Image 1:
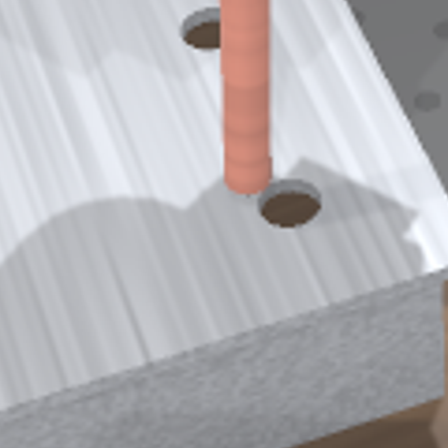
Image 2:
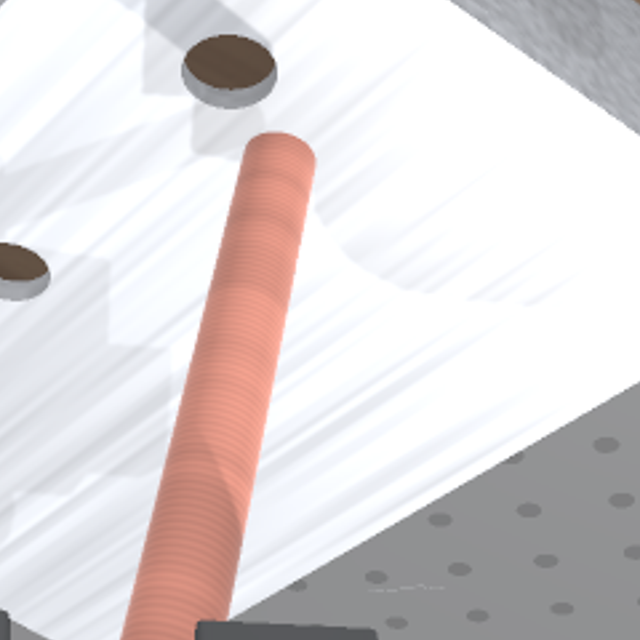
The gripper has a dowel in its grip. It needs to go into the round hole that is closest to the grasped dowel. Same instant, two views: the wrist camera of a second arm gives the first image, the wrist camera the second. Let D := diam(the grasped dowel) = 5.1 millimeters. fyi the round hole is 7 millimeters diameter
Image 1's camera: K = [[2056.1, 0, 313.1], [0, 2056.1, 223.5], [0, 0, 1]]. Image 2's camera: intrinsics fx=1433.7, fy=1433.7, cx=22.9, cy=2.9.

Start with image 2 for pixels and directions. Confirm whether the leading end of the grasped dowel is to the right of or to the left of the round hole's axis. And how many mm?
3.8 mm right

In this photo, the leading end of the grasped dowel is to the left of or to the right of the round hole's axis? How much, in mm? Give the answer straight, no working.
3.8 mm right

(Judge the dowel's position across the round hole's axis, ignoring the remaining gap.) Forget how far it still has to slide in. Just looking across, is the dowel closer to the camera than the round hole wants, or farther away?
farther away

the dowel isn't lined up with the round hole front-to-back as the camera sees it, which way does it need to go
forward, toward the camera

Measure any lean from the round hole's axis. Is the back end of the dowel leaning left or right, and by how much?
Left, 8°

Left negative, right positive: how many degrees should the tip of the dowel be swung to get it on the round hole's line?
-8°

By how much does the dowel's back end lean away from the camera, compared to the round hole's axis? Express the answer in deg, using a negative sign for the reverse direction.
0

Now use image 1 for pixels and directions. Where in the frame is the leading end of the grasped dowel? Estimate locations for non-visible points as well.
[247, 183]

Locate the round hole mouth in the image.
[289, 202]

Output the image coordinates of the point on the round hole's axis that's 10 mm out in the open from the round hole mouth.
[282, 141]

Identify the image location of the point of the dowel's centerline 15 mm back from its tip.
[246, 73]

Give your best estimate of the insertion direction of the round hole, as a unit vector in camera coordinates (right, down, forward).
[0.06, 0.63, 0.77]

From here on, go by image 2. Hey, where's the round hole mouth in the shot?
[229, 72]

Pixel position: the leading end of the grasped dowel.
[281, 152]

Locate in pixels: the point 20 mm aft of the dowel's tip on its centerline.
[231, 374]

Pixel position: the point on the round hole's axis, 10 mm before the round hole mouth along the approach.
[225, 165]

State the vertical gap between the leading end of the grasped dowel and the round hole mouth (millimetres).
5.8

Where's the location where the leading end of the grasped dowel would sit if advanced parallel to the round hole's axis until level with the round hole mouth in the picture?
[281, 99]

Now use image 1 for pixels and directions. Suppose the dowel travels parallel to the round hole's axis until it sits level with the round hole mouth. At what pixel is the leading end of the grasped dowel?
[252, 218]

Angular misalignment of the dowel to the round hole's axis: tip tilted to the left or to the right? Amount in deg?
5 deg left

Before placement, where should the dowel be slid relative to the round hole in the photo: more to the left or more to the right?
It should be slid more to the right.

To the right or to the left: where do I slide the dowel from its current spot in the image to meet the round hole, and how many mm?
To the right, 4.2 mm
